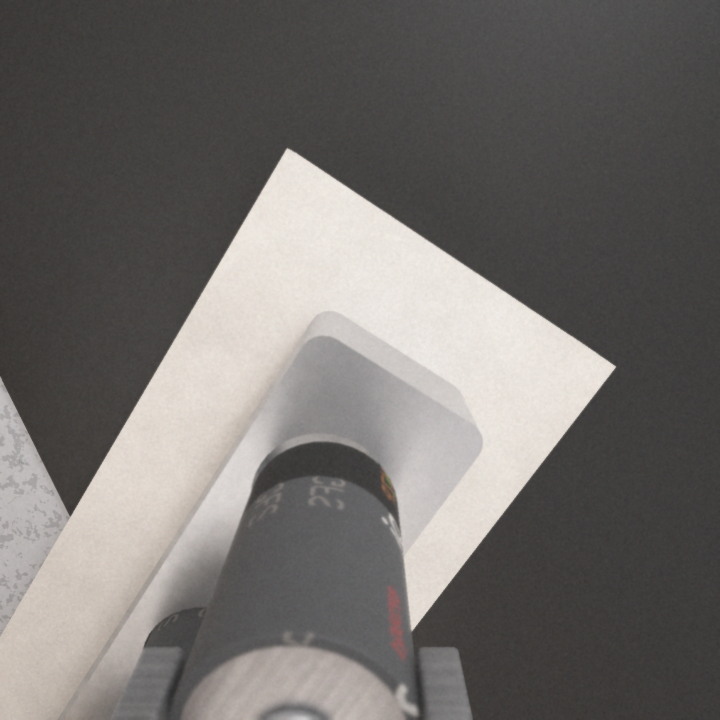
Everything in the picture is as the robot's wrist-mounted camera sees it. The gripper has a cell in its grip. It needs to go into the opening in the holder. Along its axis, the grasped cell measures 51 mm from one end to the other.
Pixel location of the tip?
(323, 509)
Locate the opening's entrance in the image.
(320, 499)
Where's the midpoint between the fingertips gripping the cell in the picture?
(302, 685)
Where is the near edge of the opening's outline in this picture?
(328, 433)
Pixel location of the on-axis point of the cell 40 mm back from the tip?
(302, 674)
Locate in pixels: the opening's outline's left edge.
(250, 491)
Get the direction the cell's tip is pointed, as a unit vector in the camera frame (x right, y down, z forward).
[0.01, -0.25, 0.97]
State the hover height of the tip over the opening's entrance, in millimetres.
10.2 mm
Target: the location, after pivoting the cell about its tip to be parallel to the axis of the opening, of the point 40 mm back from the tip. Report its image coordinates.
(305, 674)
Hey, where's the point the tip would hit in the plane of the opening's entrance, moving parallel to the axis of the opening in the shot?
(326, 484)
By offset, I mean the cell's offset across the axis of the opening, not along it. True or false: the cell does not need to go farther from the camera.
False
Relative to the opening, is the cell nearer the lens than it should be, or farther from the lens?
Nearer
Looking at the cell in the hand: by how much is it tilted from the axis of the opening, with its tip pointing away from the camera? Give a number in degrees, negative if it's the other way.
0
